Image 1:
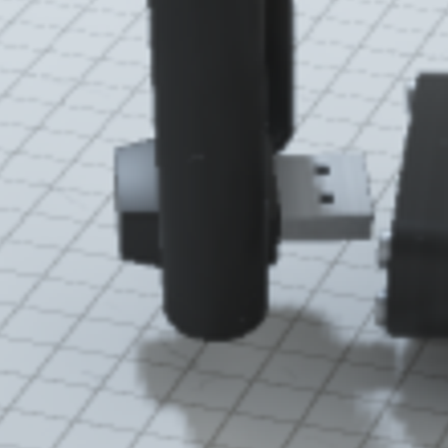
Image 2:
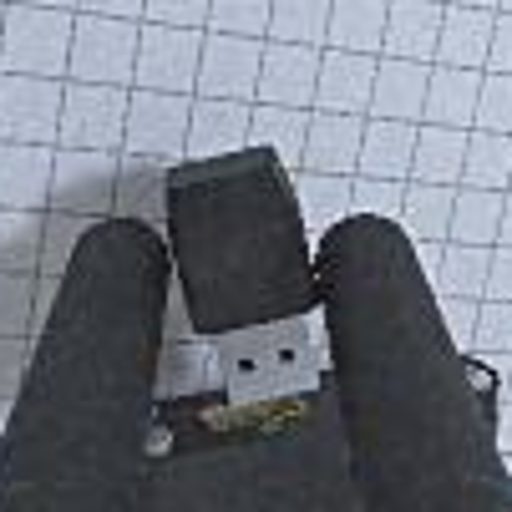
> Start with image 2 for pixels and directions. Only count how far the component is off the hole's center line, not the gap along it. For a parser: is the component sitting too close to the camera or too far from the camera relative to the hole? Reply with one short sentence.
It is too close to the camera.
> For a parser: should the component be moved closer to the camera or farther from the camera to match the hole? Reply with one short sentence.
It should be moved farther from the camera.
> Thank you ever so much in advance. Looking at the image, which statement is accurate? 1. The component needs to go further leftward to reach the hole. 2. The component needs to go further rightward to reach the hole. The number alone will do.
1
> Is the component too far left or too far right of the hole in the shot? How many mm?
Right, 2.6 mm
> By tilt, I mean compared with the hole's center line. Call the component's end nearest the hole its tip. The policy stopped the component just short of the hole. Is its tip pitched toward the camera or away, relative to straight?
Its tip is pitched away from the camera.
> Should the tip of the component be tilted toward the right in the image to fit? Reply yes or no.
no
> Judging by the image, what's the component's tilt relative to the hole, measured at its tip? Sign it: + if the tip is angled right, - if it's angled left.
11°
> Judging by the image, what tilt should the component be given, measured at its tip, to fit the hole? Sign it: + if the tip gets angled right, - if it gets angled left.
-11°
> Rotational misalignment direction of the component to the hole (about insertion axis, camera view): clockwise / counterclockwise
clockwise
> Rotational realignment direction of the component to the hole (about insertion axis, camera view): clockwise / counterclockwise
counterclockwise
